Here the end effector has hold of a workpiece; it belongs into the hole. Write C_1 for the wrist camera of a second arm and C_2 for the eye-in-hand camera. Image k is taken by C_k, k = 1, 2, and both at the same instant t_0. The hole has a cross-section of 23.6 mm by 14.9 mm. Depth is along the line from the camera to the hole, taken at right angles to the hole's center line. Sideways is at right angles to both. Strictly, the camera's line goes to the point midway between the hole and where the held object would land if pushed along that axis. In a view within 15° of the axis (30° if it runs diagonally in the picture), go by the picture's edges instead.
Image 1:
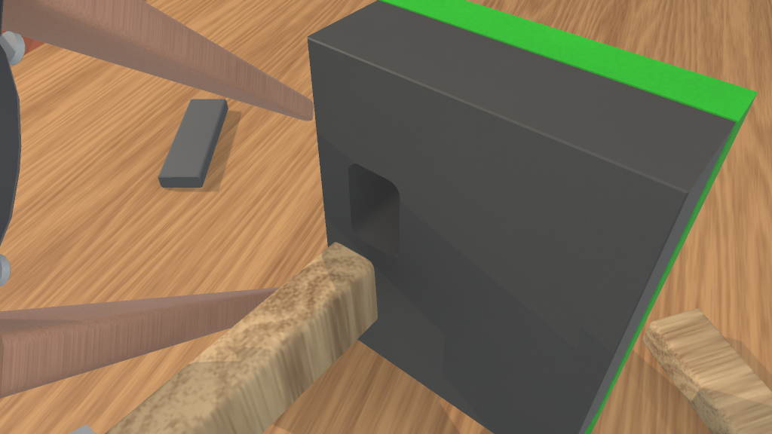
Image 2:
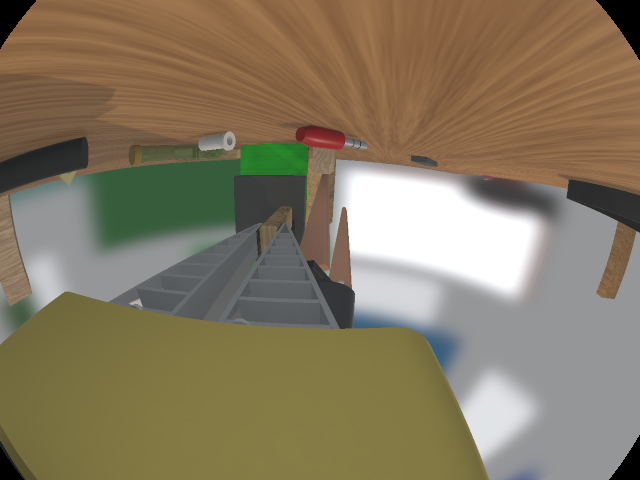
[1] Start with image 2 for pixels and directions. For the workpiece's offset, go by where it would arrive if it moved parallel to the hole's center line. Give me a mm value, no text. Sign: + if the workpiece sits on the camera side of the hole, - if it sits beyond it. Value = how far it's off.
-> 13.9

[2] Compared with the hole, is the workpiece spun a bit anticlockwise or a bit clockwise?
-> anticlockwise

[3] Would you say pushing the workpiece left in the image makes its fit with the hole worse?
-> Yes

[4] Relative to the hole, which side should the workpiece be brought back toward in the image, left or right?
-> Right

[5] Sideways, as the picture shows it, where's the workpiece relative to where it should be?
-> Too far left
